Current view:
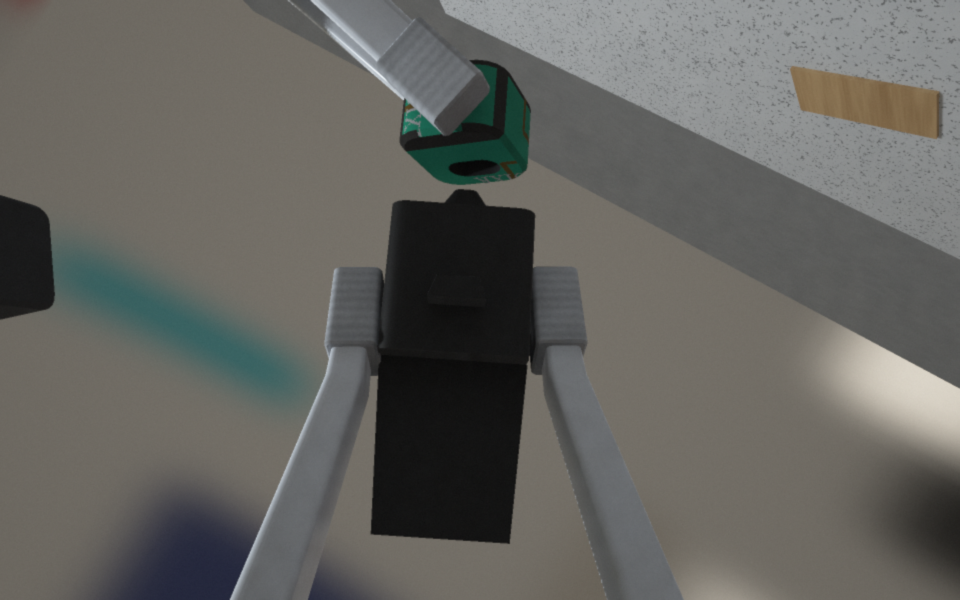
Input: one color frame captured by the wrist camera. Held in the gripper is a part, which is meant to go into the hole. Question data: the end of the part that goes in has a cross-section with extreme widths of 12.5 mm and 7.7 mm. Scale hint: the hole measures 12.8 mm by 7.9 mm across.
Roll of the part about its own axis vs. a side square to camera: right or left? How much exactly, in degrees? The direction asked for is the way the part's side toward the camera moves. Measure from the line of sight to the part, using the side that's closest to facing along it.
0.9° left
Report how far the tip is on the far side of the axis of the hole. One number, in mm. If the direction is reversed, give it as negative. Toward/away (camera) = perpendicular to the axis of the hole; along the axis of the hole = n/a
-6
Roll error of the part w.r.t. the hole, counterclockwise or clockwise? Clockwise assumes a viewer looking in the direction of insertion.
clockwise
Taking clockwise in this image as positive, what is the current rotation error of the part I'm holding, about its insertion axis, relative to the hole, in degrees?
+24.3°
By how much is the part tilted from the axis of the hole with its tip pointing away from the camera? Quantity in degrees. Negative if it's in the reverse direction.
1.4
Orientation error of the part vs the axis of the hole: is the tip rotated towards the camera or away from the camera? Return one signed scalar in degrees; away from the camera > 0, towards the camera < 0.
1.4
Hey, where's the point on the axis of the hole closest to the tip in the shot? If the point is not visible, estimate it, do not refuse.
(471, 202)
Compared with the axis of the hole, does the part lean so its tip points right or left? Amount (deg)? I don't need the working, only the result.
0.4° left
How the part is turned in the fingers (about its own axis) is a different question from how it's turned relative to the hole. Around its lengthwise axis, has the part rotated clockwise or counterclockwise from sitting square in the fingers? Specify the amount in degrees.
0.0°
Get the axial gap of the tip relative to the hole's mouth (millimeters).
9
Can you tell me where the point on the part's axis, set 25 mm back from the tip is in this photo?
(458, 299)
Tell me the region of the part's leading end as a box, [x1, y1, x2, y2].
[454, 189, 477, 195]
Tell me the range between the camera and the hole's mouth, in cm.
15.7 cm
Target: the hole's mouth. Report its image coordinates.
(474, 168)
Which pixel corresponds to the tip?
(466, 192)
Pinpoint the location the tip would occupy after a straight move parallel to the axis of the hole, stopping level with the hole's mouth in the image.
(468, 157)
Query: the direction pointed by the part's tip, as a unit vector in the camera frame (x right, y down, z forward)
[0.07, -0.96, 0.26]
